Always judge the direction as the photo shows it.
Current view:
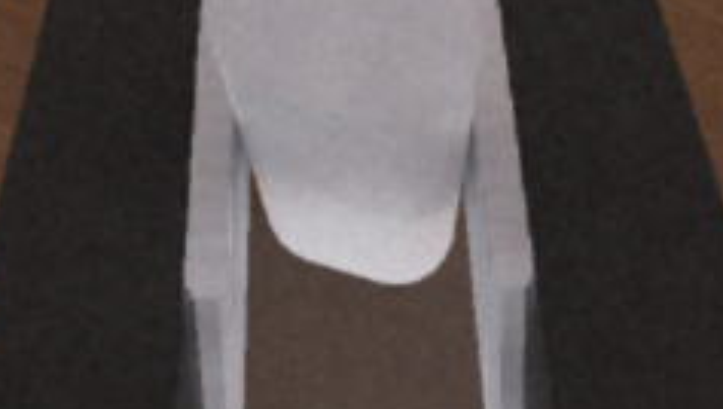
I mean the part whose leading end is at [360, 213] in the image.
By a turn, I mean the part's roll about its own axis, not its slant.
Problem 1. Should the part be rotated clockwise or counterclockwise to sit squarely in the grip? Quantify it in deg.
Counterclockwise, 19°
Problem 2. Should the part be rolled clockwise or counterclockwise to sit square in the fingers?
Counterclockwise
